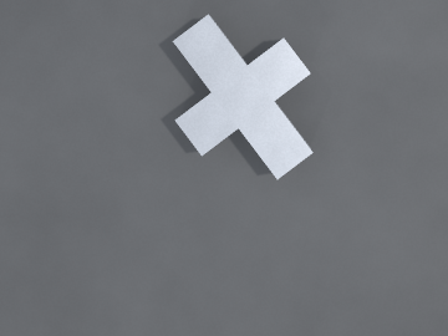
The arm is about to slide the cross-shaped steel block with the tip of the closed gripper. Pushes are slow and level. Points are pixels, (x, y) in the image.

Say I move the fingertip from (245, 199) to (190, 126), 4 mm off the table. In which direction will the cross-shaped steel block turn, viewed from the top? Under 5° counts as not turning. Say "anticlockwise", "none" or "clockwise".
clockwise
